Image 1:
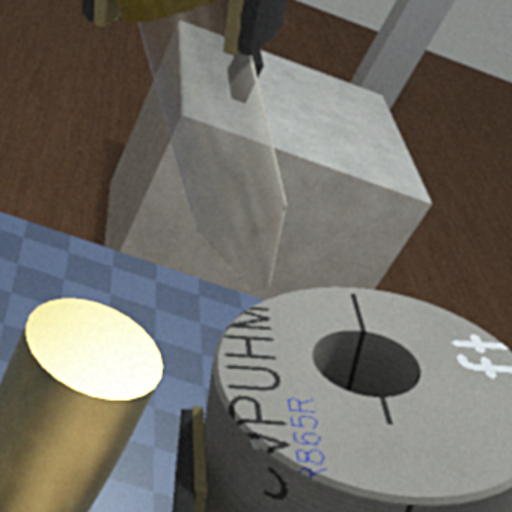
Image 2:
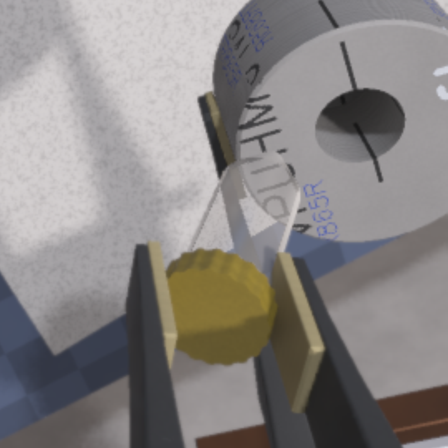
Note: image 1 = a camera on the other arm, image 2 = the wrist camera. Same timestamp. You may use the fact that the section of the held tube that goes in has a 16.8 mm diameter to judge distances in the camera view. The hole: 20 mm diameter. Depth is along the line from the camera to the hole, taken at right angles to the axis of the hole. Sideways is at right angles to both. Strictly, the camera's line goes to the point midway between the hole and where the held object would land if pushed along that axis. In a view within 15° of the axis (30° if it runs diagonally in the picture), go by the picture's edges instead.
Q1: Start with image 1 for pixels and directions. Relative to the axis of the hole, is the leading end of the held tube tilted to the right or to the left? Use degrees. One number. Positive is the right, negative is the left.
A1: 21.3

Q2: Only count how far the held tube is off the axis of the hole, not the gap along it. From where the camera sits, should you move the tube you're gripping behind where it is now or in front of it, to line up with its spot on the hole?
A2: In front

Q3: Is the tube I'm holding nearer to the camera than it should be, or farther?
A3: It's farther than it should be.

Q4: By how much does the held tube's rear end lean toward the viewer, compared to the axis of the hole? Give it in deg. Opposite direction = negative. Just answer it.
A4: -4.1
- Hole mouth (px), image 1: (366, 362)
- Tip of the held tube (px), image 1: (259, 286)
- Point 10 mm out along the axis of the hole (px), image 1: (377, 319)
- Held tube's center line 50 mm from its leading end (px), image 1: (191, 25)
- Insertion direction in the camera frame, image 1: [-0.02, 0.81, 0.58]
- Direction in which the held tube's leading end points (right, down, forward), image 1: [0.31, 0.86, 0.40]
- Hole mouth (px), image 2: (359, 126)
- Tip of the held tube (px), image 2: (272, 158)
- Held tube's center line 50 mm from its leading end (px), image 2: (222, 284)
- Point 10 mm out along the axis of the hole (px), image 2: (372, 148)
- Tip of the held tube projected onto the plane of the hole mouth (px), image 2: (261, 132)
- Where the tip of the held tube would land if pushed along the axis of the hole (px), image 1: (251, 335)
